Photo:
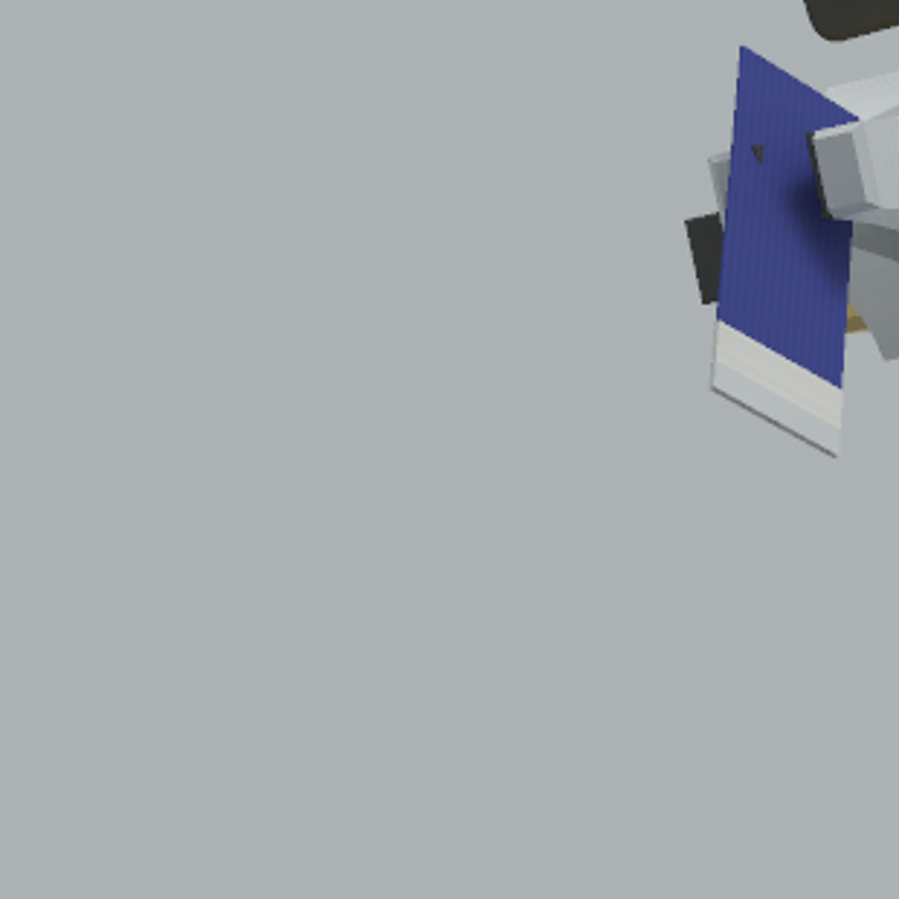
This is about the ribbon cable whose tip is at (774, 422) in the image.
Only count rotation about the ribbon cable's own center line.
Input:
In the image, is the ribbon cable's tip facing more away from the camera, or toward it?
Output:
toward
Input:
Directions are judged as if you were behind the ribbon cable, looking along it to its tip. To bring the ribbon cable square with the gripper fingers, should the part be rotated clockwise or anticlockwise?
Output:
anticlockwise
